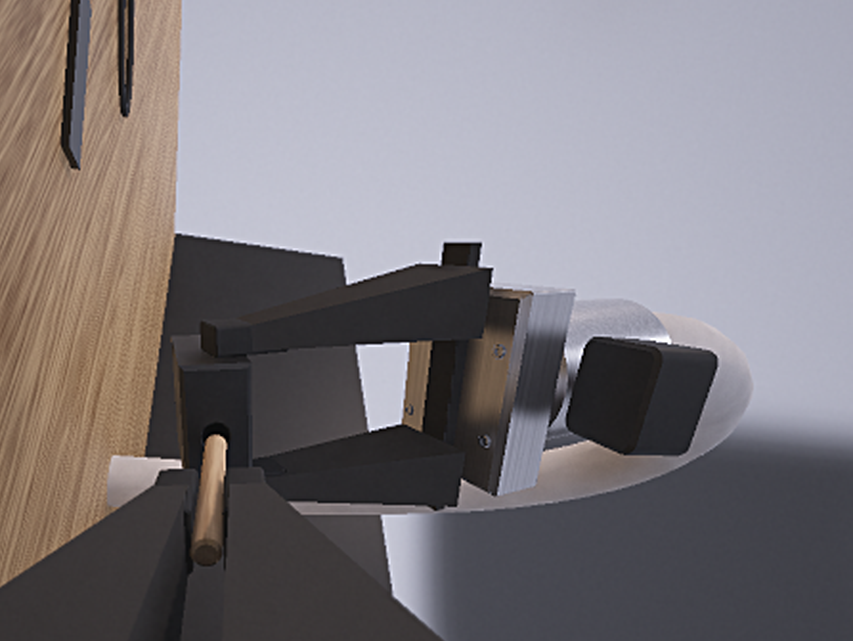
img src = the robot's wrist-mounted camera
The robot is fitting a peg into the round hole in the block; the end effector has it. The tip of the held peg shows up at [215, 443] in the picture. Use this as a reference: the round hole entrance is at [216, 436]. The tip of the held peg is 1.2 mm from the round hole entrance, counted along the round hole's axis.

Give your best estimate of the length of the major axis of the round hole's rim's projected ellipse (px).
28 px
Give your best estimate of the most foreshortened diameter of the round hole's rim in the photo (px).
26 px
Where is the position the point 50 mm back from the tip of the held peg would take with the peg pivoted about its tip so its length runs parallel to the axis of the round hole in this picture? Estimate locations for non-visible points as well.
[243, 527]
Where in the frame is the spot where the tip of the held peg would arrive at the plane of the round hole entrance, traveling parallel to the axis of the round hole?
[215, 442]
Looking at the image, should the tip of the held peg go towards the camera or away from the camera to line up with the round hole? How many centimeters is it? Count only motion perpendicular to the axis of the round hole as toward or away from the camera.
Towards, 0.2 cm
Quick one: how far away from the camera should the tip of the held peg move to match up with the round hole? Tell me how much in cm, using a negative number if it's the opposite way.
-0.2
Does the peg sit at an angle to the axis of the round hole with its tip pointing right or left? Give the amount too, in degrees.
Right, 7.8°
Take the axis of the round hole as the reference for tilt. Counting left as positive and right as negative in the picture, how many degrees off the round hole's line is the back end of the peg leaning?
7.8°
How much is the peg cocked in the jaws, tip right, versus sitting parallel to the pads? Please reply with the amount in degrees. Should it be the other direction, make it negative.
0.0
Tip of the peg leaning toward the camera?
No
